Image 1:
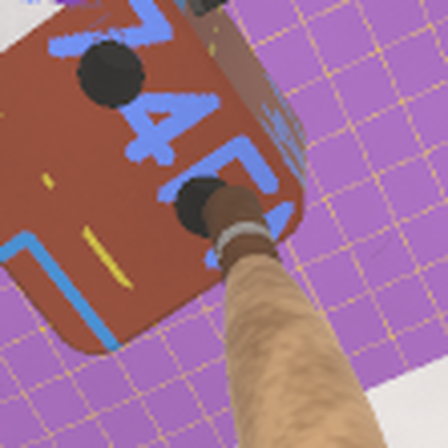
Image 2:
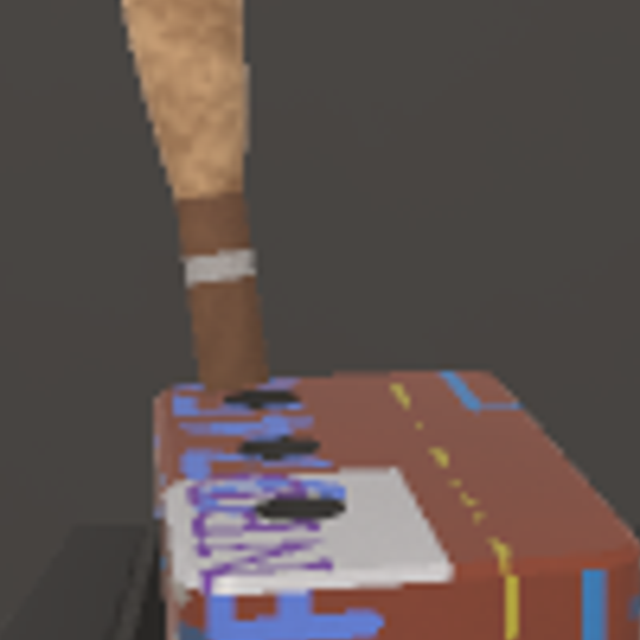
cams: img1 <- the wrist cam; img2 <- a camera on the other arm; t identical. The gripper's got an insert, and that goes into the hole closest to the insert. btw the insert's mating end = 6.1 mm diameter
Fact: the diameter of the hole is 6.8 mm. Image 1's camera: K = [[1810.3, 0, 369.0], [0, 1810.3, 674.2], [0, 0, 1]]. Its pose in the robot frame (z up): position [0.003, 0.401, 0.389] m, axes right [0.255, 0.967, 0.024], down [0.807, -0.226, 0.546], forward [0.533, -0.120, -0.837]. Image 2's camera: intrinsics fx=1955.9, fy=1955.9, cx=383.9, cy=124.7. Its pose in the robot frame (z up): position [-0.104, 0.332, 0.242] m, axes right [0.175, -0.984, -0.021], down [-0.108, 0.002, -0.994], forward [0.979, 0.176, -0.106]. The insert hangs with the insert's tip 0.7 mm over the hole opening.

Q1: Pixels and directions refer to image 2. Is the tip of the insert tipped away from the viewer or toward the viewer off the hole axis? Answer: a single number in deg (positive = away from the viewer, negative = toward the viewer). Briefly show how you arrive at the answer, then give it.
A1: If it were straight, the insert would be seen about 76° from end-on
It's seen about 86° from end-on
Its tail end leans 86 - 76 = 10° away from the viewer, so its tip points toward the viewer
So: -10
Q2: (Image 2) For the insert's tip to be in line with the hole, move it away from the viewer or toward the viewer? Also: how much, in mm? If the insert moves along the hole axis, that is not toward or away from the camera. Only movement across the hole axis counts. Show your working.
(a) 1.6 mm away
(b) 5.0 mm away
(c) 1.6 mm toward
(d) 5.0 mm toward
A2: Image 2: tip at [235, 387], hole at [261, 398]
Image 1: tip at [232, 211], hole at [206, 206]
Let g be the gap along the axis, d the offset away from image 2's camera, and s the offset to the right in image 2
s ≈ -2.3 mm
In image 2 it looks 1.1 mm out along the axis: 0.97 g + 0.24 d = 1.1
In image 1 it looks 2.8 mm across the axis (right is positive): 0.65 d - 0.76 s = 2.8
Solving: g = 0.7 mm, d = 1.6 mm
So: c
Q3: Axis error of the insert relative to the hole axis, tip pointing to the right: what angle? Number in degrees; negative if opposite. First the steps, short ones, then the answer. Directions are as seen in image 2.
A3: Tip at [235, 387]
30 mm back along its center line: [190, 56]
If it were straight, that would be at [226, 53]
The difference has a component of 36.3 px to the left
At about 11.26 px/mm, that's 36.3 / 11.26 = 3.2 mm
Its tail end leans asin(3.2 / 30) = 6° that way, so its tip points to the right
So: 6
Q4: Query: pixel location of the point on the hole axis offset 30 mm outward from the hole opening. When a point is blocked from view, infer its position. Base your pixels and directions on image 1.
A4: [189, 313]
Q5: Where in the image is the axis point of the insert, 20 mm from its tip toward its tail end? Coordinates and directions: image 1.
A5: [260, 295]
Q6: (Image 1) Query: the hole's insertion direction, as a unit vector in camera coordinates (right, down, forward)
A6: [-0.02, -0.55, 0.84]
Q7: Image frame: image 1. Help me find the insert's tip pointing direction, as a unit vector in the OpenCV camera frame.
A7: [-0.20, -0.61, 0.77]
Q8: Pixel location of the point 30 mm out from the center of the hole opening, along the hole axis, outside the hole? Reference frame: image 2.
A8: [252, 62]
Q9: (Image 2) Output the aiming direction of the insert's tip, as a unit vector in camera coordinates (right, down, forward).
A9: [0.14, 0.99, -0.05]
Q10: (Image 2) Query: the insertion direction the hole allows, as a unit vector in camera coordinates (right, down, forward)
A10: [0.02, 0.99, 0.11]
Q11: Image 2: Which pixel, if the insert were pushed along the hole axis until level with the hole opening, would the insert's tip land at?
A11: [235, 395]
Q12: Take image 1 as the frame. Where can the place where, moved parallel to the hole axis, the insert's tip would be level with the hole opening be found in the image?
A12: [232, 208]
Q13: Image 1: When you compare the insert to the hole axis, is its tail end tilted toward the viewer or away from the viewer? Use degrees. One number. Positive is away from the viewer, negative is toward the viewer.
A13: 3
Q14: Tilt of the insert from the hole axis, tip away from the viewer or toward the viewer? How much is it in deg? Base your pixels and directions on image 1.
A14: 3° toward
